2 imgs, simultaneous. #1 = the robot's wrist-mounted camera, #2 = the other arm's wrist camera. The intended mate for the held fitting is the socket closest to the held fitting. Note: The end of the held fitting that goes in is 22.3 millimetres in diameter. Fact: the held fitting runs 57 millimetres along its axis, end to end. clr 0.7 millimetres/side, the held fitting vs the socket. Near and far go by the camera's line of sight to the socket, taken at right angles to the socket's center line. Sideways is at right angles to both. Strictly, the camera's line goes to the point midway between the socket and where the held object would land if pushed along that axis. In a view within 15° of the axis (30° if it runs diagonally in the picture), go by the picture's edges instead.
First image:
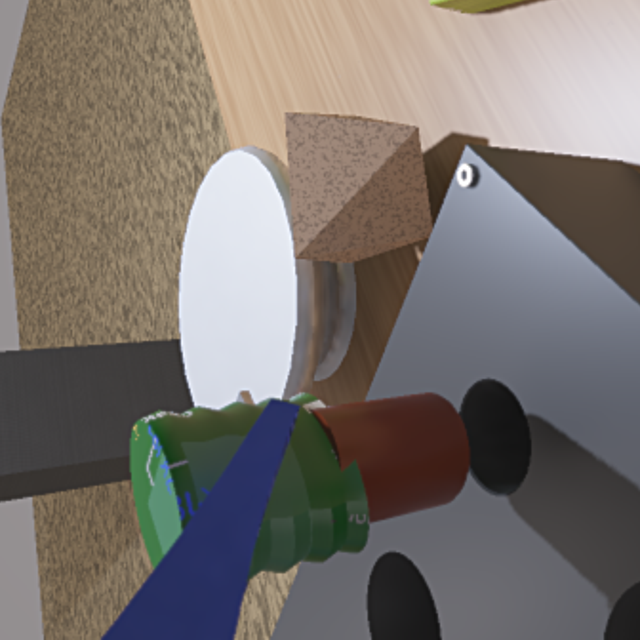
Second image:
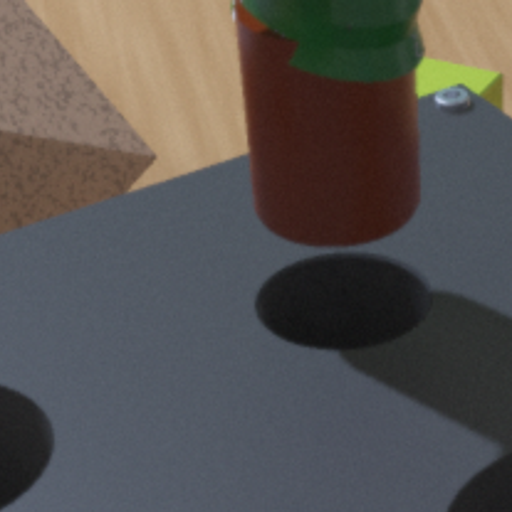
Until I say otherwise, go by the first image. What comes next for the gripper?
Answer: It's lined up and straight, so slide it straight in.
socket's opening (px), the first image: (492, 436)
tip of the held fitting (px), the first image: (437, 447)
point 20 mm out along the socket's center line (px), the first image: (417, 451)
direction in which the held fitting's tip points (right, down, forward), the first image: [0.78, 0.05, 0.63]
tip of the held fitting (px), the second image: (337, 205)
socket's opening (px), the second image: (344, 299)
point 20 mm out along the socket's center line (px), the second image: (335, 171)
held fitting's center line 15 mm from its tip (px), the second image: (330, 103)
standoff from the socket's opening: 1.5 cm
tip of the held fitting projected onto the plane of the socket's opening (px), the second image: (344, 299)
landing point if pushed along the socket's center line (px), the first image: (492, 436)
